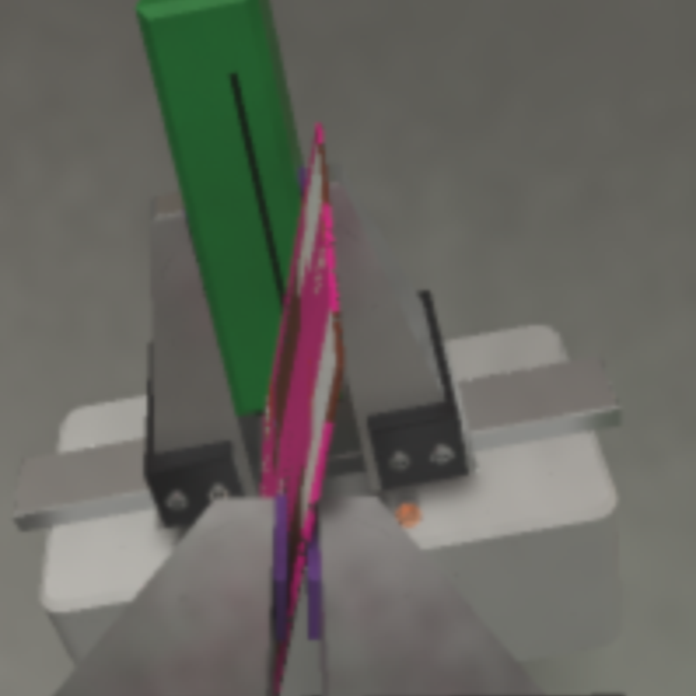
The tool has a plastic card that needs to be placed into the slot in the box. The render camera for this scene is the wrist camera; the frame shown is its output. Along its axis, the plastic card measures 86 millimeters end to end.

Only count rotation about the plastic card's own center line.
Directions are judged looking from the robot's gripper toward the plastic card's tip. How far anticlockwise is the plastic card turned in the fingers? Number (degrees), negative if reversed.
-10
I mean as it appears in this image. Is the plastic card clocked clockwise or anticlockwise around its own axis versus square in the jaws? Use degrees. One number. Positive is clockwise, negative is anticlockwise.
10
